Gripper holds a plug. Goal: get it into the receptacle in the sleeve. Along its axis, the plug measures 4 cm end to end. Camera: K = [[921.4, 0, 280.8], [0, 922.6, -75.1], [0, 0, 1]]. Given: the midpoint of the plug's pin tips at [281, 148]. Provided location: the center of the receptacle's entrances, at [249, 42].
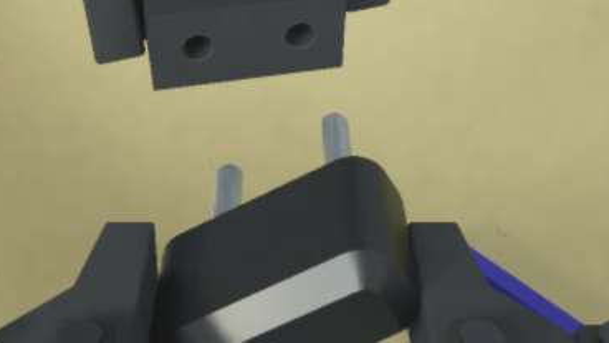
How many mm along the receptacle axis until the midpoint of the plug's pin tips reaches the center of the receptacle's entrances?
27.7 mm

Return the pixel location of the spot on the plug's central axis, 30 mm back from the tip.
[281, 292]

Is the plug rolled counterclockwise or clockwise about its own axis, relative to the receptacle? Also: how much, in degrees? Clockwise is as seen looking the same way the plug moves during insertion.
Counterclockwise, 30 degrees

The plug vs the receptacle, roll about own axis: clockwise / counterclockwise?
Counterclockwise

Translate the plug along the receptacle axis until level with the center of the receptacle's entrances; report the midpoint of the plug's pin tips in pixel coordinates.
[249, 42]

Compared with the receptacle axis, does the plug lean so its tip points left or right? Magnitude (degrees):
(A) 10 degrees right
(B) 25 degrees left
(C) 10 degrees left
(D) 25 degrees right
A

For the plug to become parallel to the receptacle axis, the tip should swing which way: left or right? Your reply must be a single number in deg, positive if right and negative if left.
-10

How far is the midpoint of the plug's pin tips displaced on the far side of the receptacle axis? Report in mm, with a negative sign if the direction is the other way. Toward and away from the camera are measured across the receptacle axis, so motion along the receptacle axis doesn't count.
0.0

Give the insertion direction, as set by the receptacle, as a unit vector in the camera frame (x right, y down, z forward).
[-0.21, -0.49, 0.84]

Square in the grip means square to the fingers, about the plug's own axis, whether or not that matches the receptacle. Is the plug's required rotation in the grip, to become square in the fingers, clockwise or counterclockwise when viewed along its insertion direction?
Clockwise

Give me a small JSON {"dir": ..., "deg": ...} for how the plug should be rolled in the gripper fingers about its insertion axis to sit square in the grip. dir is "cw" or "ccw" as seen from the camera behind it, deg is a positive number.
{"dir": "cw", "deg": 30}

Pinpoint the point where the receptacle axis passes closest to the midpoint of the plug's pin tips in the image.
[281, 148]

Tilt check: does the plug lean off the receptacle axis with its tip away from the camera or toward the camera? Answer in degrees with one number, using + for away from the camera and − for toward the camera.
10

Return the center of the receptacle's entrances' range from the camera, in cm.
17.0 cm

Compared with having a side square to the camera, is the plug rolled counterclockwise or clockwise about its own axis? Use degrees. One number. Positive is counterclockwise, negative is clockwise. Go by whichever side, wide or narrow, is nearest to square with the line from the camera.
30
